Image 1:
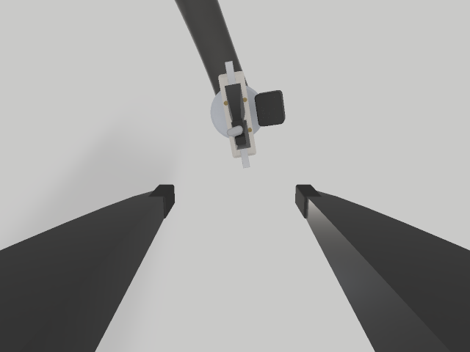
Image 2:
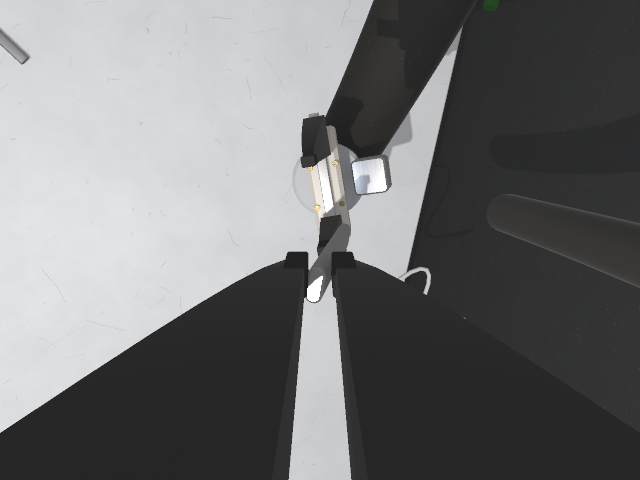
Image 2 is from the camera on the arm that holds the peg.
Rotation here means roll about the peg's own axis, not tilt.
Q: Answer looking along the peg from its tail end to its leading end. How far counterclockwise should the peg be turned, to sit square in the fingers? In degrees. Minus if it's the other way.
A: 9

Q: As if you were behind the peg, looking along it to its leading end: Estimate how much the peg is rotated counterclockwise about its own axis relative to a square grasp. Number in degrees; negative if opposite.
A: -9
